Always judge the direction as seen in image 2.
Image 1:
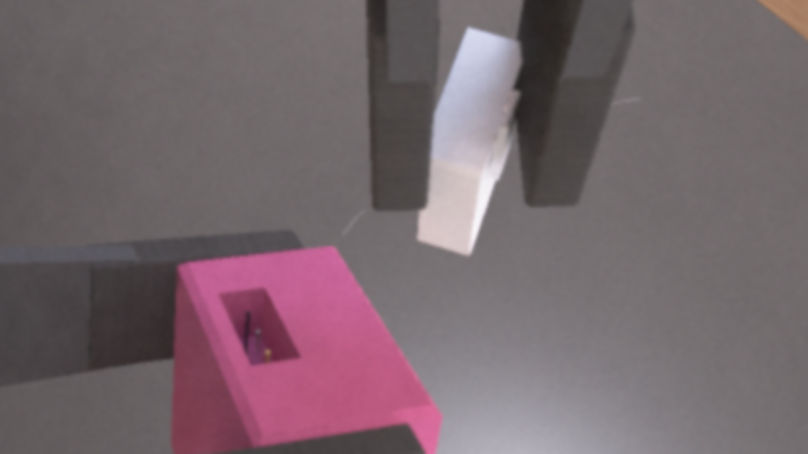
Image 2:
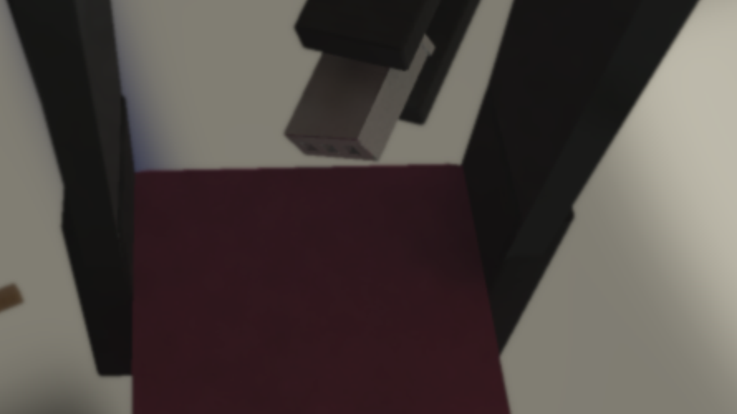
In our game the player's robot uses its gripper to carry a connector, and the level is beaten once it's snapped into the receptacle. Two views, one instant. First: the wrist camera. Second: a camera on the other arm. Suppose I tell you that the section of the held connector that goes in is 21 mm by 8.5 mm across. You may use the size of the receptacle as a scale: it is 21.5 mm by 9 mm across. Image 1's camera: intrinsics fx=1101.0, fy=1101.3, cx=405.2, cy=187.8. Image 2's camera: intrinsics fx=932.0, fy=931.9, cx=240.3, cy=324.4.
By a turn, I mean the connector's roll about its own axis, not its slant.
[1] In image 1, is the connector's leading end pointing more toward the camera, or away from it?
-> Away

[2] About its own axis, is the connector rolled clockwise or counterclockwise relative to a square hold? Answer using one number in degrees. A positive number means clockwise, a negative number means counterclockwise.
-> -21
